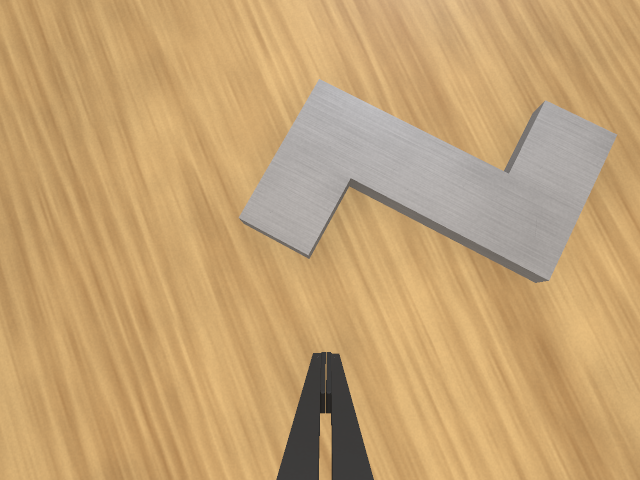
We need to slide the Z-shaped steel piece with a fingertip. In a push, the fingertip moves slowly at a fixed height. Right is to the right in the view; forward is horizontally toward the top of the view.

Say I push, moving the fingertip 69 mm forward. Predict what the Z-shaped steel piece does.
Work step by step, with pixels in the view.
The push goes from (326, 361) to (326, 162).
In the view, it goes mostly up.
The center of mass is at (426, 180).
The push's line passes left of the center of mass.
Pushing up, left of the center of mass, turns it clockwise.
Answer: It slides, and turns clockwise by about 20° (seen from above).
